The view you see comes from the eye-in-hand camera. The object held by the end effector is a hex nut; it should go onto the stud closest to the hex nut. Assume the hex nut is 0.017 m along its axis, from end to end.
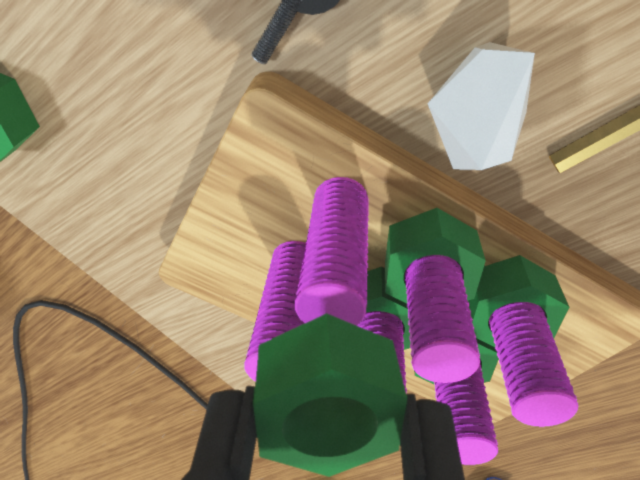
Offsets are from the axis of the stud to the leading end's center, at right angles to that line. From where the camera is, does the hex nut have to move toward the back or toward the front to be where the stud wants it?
front
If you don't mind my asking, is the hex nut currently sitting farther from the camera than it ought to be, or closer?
farther
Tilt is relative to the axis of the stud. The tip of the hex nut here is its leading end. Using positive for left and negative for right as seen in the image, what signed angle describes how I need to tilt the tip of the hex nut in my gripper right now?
-8°
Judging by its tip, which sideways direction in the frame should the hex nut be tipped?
Right
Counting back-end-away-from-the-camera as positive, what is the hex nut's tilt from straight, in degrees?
-7 degrees
